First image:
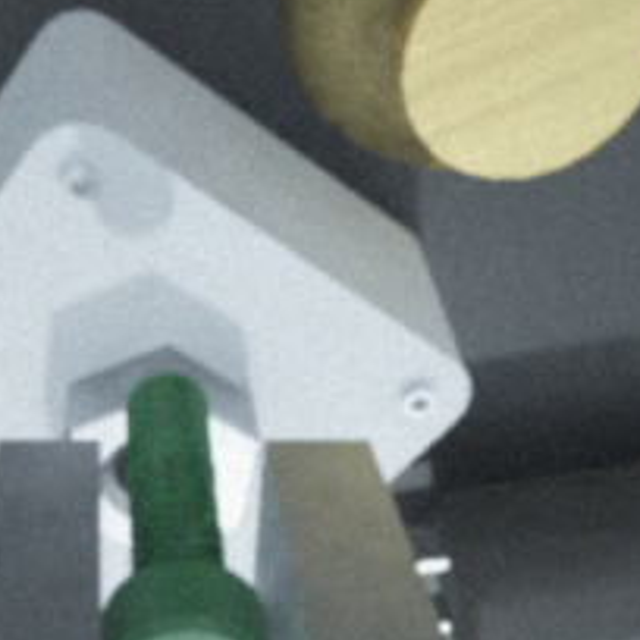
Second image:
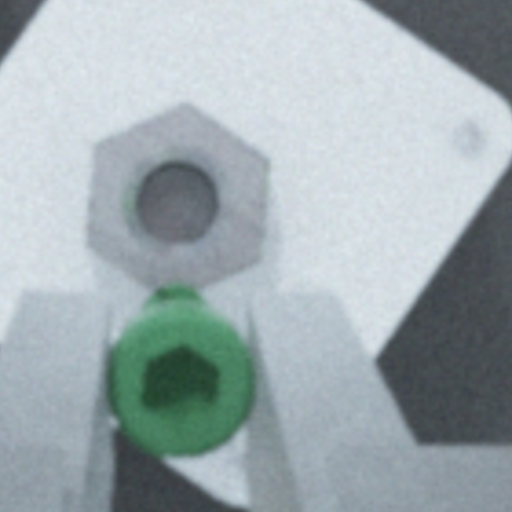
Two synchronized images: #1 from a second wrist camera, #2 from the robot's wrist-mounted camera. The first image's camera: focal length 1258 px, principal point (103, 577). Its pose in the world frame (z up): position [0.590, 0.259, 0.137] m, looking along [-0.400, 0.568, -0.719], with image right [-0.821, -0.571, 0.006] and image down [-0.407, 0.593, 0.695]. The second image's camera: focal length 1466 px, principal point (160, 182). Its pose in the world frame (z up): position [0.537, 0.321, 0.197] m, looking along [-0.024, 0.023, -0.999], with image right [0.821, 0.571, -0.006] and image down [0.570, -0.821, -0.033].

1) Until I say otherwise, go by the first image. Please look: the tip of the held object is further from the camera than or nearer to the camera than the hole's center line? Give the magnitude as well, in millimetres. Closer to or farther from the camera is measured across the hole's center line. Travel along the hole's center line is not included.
Nearer, 12.6 mm

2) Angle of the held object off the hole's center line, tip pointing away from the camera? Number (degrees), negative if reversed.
5
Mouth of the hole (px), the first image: (158, 479)
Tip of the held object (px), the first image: (166, 405)
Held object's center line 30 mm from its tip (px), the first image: (181, 612)
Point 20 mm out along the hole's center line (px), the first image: (166, 616)
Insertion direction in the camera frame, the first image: [-0.01, -0.70, 0.72]
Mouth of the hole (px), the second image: (177, 202)
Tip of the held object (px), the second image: (176, 320)
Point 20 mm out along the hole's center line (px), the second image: (178, 198)
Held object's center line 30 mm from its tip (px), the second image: (179, 368)
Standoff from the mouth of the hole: 4.3 mm
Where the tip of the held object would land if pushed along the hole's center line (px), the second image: (175, 317)
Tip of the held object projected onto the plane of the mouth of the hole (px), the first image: (164, 379)
